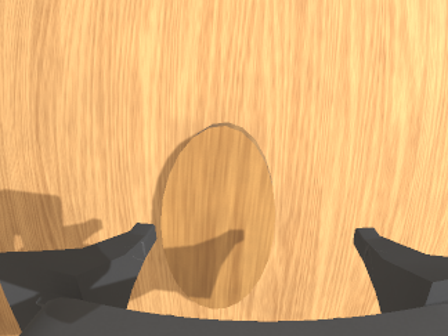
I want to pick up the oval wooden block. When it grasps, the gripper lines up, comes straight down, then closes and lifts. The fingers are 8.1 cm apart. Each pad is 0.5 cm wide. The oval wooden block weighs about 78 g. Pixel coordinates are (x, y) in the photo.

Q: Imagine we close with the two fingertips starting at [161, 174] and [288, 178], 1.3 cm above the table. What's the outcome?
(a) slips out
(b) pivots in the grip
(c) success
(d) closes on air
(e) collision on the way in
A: c
